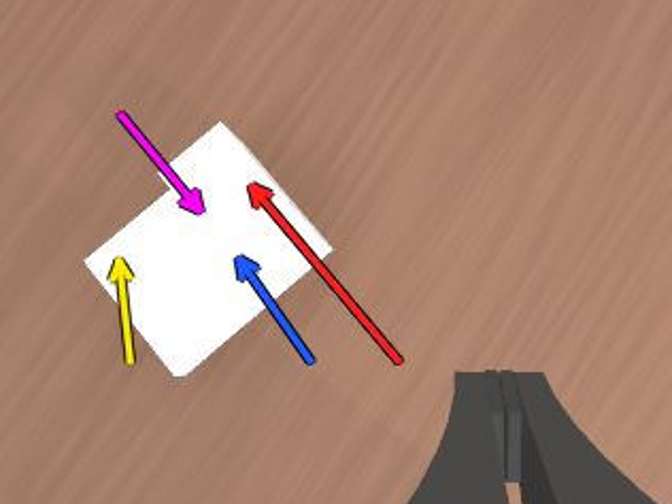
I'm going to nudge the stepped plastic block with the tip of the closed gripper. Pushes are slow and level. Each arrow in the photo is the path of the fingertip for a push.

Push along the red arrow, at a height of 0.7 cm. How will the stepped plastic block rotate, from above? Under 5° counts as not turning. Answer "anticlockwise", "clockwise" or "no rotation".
anticlockwise
